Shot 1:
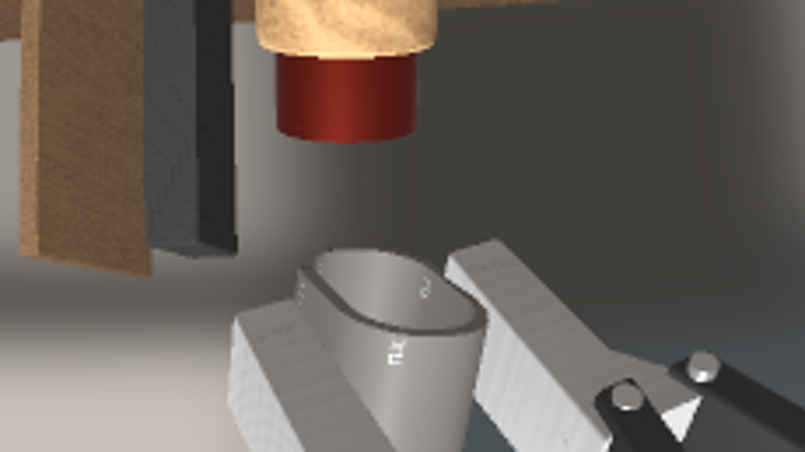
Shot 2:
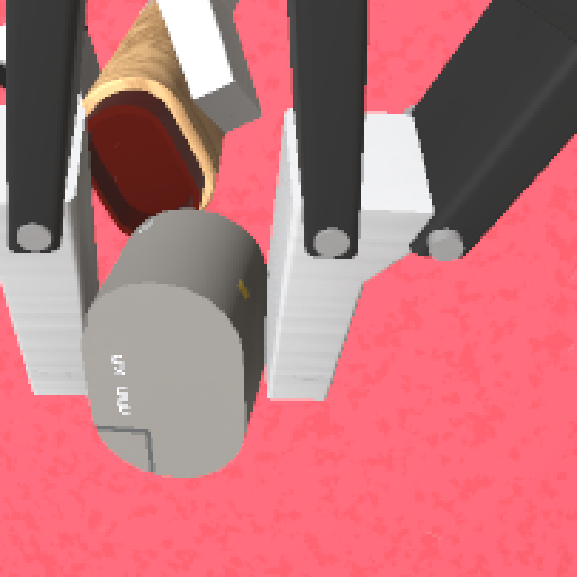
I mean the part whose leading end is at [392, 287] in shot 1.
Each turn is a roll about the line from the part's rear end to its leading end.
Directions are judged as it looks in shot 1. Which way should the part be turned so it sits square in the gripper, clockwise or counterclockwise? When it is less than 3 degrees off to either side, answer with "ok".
Counterclockwise
